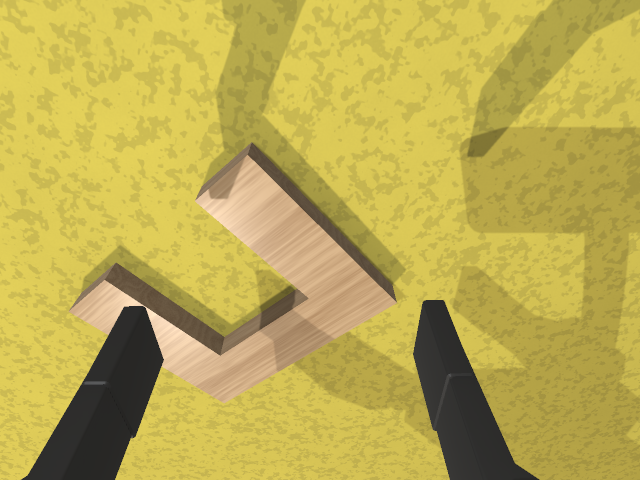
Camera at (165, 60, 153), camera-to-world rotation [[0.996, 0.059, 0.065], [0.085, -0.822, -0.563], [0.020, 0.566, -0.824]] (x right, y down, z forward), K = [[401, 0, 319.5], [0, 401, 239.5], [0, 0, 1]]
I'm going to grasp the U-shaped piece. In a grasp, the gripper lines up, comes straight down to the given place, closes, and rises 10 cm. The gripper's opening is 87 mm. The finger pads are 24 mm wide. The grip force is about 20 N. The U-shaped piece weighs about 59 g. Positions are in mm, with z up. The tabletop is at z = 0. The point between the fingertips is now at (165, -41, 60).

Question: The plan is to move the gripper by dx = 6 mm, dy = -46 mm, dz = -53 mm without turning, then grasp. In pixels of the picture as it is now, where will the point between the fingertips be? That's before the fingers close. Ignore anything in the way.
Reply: (299, 315)

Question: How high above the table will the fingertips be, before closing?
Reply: 7 mm

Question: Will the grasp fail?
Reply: Yes

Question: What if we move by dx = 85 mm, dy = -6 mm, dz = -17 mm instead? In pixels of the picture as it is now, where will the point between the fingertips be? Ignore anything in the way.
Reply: (507, 320)

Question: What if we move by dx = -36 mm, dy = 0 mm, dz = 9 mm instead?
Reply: (169, 347)

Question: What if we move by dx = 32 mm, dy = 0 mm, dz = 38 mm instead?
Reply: (402, 448)

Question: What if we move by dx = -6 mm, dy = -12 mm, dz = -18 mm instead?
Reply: (271, 317)
